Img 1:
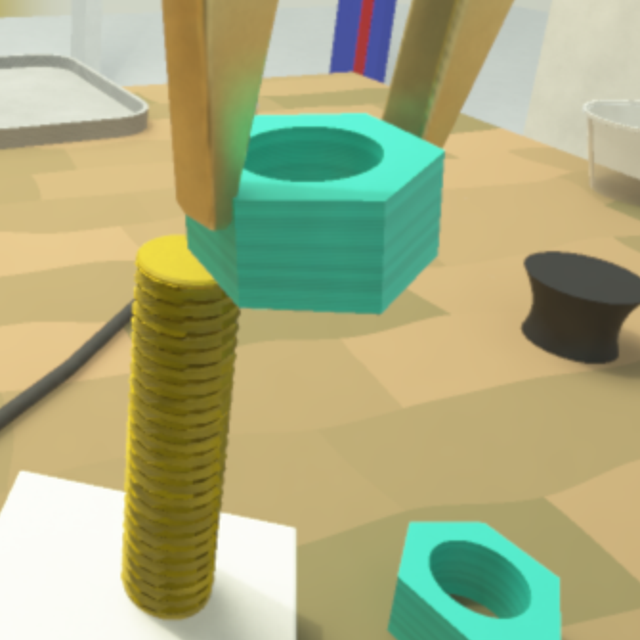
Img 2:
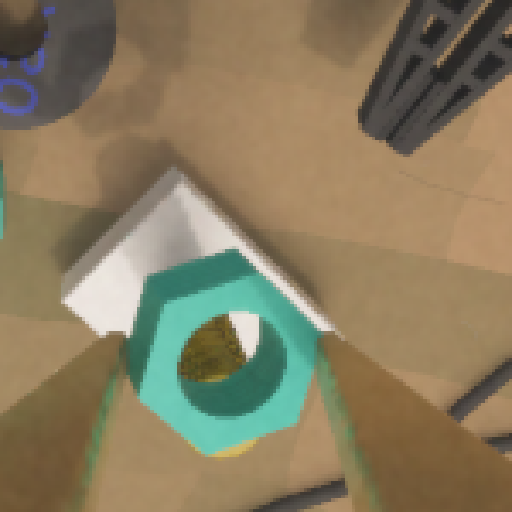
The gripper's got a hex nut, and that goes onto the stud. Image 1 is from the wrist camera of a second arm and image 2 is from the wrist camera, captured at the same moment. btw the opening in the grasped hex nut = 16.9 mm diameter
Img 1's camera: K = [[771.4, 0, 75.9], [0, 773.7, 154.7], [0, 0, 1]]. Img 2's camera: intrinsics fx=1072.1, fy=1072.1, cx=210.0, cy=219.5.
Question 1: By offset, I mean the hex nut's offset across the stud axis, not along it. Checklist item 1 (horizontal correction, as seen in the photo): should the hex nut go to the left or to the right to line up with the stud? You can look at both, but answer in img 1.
Left
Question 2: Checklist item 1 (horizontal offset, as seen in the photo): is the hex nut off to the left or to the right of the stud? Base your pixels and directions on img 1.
Right
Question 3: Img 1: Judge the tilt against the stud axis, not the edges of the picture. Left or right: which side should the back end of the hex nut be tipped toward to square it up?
Right
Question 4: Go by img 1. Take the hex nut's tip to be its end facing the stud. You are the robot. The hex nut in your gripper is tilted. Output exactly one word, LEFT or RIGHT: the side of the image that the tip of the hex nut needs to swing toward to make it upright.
LEFT
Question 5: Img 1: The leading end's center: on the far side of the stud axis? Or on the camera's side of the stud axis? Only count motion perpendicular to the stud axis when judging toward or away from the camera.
camera's side
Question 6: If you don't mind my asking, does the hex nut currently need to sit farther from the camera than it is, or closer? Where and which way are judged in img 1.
farther
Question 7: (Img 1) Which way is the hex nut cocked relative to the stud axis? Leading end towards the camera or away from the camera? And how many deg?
away, 4°
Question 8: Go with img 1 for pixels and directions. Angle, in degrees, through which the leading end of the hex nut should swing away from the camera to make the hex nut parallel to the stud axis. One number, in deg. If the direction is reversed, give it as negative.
-4
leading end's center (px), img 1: (307, 253)
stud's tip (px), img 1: (189, 256)
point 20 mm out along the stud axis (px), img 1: (199, 122)
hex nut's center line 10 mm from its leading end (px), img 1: (306, 180)
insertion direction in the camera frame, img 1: [-0.01, 0.94, 0.33]
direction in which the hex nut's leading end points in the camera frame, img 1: [0.12, 0.92, 0.37]
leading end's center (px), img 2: (209, 333)
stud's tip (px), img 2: (223, 418)
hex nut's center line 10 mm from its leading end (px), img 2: (226, 356)
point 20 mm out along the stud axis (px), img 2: (240, 471)
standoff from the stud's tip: 7.6 mm
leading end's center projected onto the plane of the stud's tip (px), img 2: (204, 317)
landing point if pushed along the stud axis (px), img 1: (300, 308)
